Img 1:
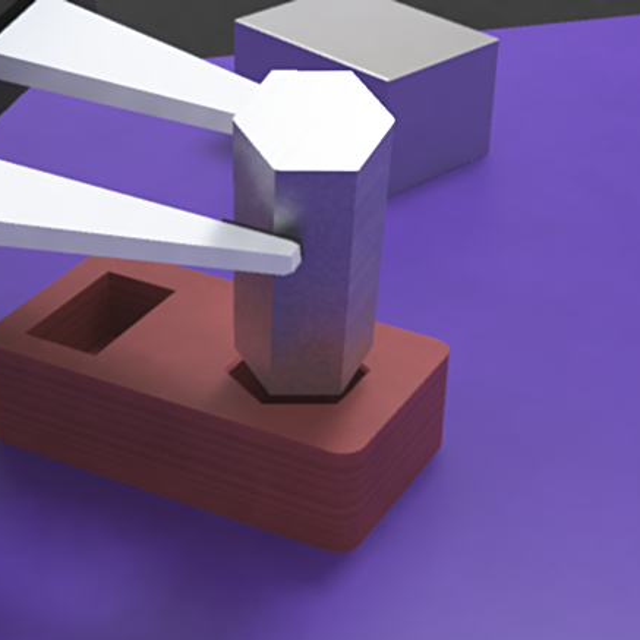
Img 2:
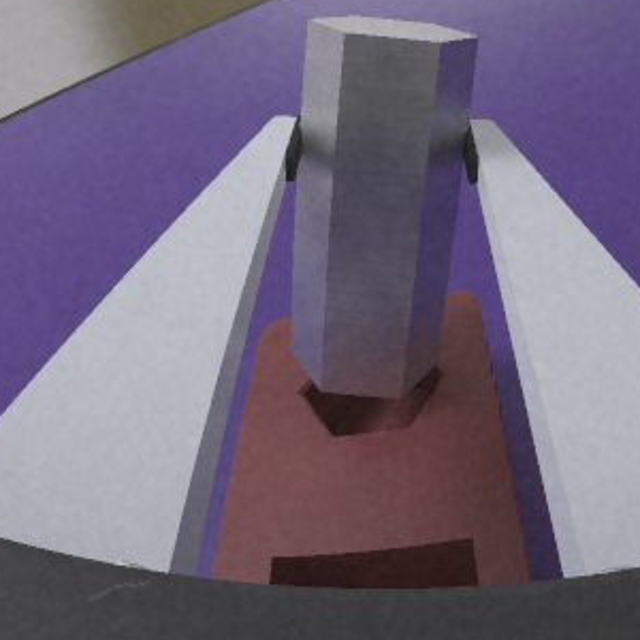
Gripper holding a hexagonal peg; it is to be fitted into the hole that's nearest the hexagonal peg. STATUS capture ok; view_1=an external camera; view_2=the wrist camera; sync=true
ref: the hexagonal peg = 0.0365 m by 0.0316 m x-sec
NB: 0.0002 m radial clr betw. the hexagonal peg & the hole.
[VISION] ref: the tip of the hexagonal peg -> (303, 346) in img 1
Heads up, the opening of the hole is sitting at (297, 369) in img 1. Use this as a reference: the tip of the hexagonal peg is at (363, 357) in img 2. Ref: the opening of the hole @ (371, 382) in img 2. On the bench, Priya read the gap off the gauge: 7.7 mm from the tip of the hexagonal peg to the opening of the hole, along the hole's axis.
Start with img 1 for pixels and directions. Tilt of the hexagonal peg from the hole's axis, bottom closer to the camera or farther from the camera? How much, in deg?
Farther, 20 deg

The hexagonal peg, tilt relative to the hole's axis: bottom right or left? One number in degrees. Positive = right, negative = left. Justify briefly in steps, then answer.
Bottom at (303, 346)
50 mm back along its center line: (309, 216)
If it were straight, that would be at (308, 173)
The difference has a component of 1.8 px right
At about 4.1 px/mm, that's 1.8 / 4.1 = 0.4 mm
Its rear end leans asin(0.4 / 50) = 0° that way
So: 0

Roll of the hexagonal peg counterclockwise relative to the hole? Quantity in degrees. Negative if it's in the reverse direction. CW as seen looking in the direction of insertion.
0

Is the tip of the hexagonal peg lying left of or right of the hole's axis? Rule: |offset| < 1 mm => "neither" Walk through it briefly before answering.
Bottom at (303, 346), hole at (297, 369)
Gap along the axis ≈ 7.7 mm
Pushed straight in, it lands at (302, 371)
Its miss has a component of 5.4 px right
Scale that way ≈ 3.76 px/mm
Offset = 5.4 / 3.76 = 1.4 mm
So: Right

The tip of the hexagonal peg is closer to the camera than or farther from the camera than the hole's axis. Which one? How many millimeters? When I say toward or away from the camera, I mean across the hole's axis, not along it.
Closer, 0.7 mm

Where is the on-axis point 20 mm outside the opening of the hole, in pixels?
(299, 304)

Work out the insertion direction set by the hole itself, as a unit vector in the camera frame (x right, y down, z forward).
[-0.05, 0.84, 0.55]

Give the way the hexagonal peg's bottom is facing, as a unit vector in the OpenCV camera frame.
[-0.06, 0.59, 0.80]

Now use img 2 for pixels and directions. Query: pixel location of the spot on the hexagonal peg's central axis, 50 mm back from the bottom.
(379, 170)

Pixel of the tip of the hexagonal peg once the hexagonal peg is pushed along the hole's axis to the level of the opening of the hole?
(371, 378)

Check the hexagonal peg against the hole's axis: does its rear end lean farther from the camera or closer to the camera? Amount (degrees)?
Farther, 5 deg
